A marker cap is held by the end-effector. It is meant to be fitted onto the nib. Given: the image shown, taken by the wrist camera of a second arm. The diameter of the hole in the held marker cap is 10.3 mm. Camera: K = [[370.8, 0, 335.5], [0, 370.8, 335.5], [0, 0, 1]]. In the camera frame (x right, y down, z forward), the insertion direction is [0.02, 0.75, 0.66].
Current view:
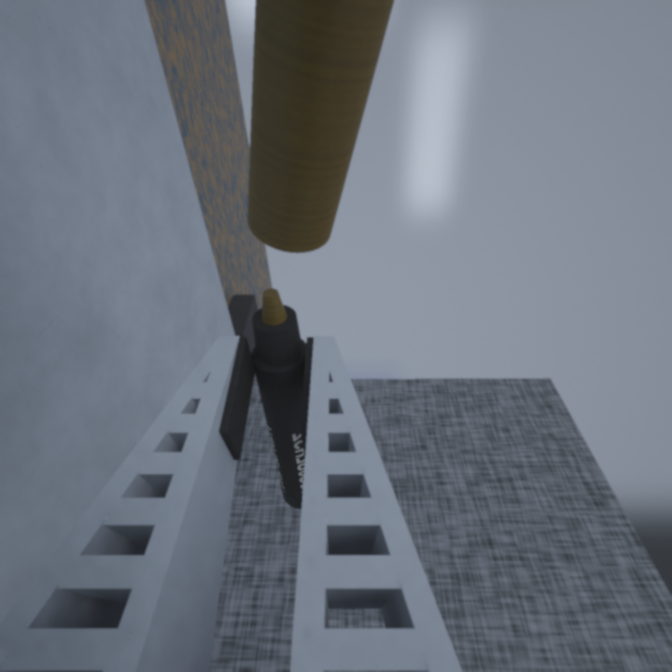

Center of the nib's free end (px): (270, 292)
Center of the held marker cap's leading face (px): (290, 224)
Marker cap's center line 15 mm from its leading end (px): (304, 132)
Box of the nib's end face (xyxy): [262, 288, 278, 297]
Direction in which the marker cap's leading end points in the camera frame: [-0.22, 0.56, 0.80]
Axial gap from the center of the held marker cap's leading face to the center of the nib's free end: 12.7 mm
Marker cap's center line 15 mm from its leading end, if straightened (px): (279, 119)
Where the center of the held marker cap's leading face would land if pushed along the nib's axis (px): (296, 289)
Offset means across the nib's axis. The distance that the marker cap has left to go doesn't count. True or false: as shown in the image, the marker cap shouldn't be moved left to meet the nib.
False
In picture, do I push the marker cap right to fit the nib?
No
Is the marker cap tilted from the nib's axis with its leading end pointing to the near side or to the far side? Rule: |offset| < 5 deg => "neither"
Far side
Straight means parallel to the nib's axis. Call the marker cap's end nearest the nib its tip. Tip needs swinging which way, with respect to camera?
Toward the camera.
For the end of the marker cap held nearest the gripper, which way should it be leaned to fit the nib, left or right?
left
